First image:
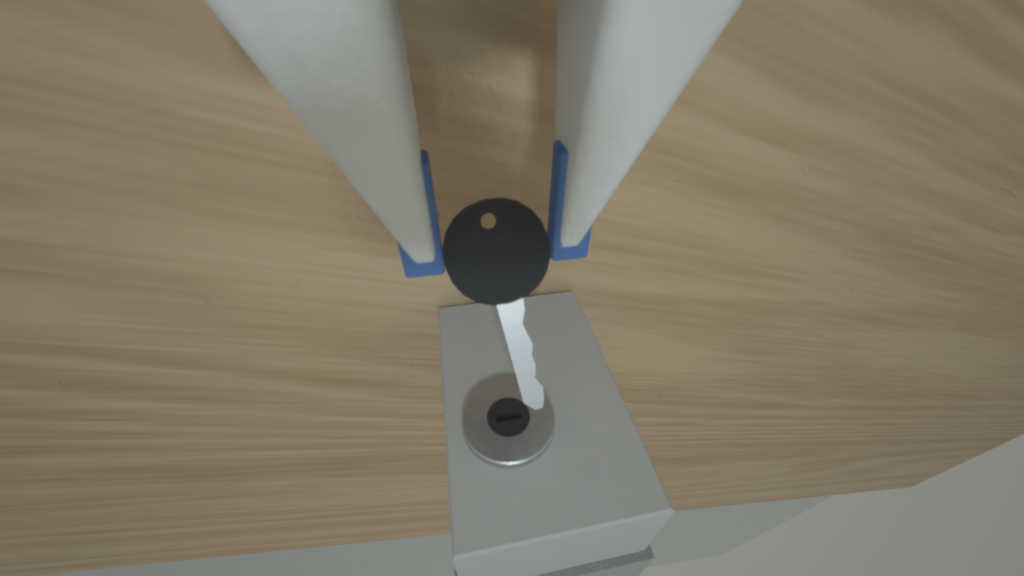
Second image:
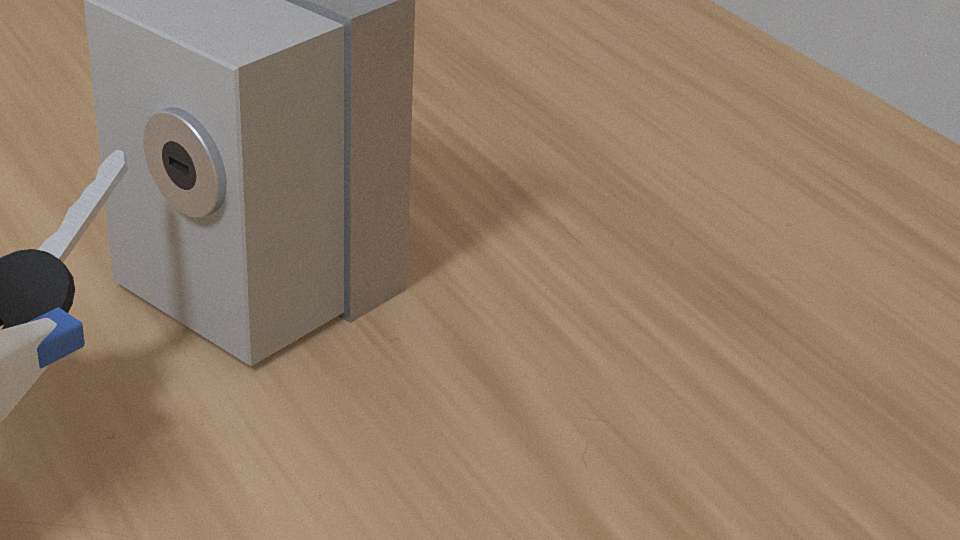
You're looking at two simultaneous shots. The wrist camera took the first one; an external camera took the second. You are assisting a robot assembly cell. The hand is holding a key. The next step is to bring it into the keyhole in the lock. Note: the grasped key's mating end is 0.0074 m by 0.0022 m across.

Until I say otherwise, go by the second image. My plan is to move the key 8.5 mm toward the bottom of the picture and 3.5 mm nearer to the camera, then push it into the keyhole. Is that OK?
Not yet. Tilt the key's back end 30° toward the top of the picture and 10° nearer to the camera, pivoting on its tip. Then make that move, and push it straight in.
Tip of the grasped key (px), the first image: [538, 406]
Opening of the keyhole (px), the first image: [508, 416]
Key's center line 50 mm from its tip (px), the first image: [492, 234]
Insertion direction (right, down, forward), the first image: [0.00, 0.75, 0.67]
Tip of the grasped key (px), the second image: [121, 153]
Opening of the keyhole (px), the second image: [178, 165]
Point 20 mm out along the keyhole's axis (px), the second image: [115, 193]
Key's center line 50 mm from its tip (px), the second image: [7, 317]
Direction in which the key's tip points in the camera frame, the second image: [0.45, -0.81, 0.37]
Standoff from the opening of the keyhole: 11.5 mm
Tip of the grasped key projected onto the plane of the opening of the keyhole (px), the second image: [158, 137]
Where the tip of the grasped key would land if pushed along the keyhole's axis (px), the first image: [536, 427]
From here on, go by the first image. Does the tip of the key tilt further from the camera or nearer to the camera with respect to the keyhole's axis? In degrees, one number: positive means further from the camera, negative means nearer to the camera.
-28
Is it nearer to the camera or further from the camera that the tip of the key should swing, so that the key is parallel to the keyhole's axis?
Further
